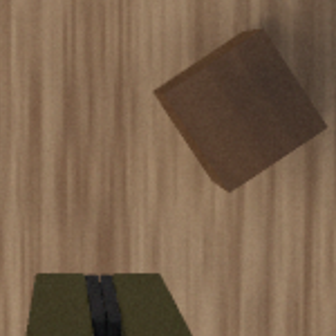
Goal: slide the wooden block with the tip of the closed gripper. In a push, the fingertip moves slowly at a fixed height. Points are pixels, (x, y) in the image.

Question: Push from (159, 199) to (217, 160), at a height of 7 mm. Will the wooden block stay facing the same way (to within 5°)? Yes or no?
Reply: No
